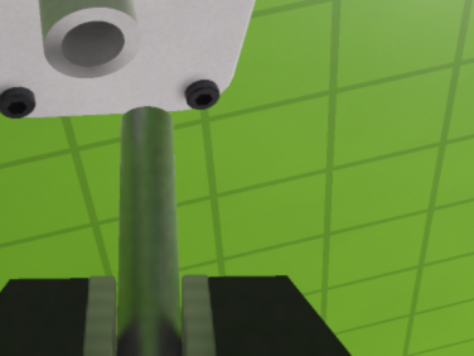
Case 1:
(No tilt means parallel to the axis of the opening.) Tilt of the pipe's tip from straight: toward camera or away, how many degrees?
Toward, 3°

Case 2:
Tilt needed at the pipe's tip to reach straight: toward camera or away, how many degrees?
Away, 3°

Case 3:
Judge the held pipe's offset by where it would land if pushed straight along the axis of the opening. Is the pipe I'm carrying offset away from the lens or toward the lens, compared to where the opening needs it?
It's offset away from the lens.

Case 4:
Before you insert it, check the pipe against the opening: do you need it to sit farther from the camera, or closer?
Closer

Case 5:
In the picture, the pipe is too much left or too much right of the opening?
Too much right

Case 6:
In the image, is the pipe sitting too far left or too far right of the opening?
Right

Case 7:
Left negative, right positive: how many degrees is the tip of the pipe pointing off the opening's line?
10°

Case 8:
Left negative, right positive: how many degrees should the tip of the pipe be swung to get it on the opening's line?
-10°
